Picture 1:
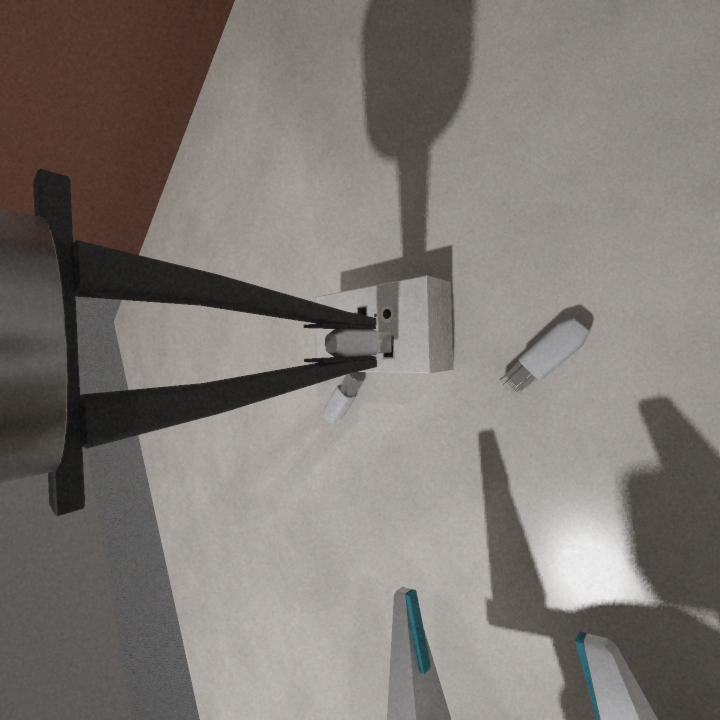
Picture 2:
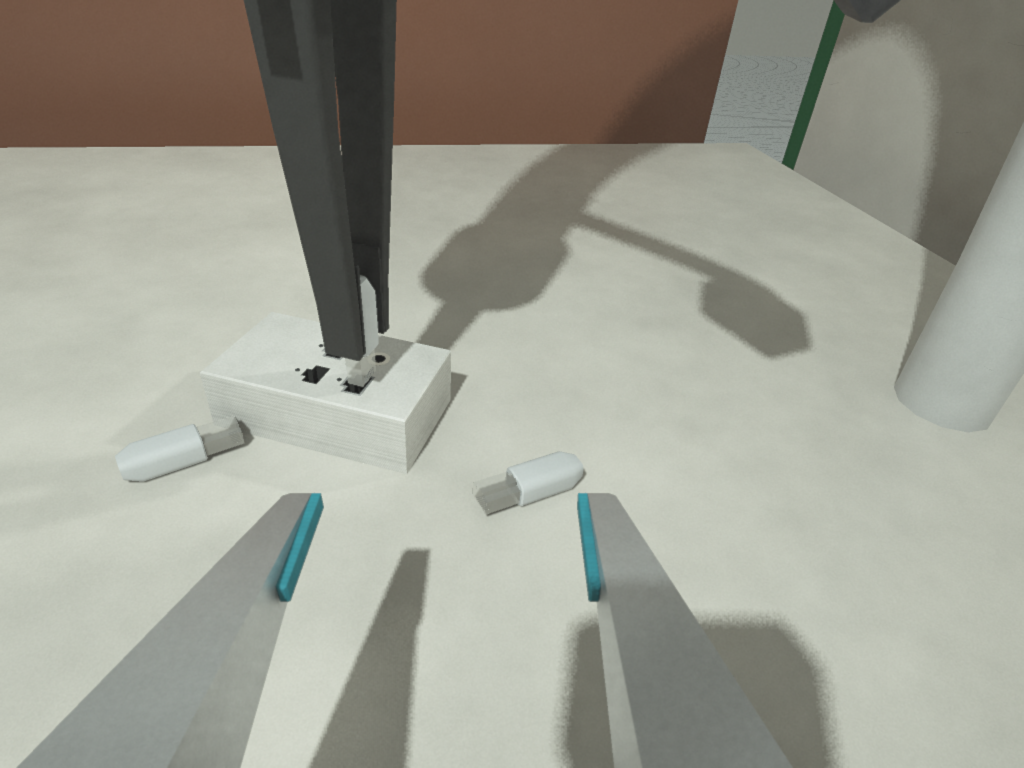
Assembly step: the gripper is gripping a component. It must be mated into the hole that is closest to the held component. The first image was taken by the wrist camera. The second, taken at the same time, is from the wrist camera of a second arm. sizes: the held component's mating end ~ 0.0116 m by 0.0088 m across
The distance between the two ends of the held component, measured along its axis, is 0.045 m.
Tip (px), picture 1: (386, 342)
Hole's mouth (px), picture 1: (388, 347)
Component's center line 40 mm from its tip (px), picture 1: (337, 343)
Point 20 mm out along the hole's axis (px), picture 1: (365, 348)
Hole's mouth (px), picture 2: (358, 384)
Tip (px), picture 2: (362, 377)
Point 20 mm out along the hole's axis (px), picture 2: (354, 343)
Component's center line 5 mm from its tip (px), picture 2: (361, 367)
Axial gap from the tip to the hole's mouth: 1.4 mm
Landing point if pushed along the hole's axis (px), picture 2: (362, 380)
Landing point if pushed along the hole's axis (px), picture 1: (388, 342)
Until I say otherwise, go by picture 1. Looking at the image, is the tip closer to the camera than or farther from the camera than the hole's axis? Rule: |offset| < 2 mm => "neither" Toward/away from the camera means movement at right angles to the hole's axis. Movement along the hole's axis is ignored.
neither
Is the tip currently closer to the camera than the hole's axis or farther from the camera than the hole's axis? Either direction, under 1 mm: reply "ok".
ok
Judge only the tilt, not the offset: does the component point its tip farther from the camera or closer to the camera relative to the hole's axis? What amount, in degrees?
0°
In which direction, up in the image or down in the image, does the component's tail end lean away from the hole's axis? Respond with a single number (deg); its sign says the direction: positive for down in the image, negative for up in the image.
1
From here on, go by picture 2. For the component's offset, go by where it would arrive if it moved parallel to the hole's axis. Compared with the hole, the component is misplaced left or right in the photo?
Right
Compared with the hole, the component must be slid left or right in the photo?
Left
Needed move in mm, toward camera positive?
2.6 mm
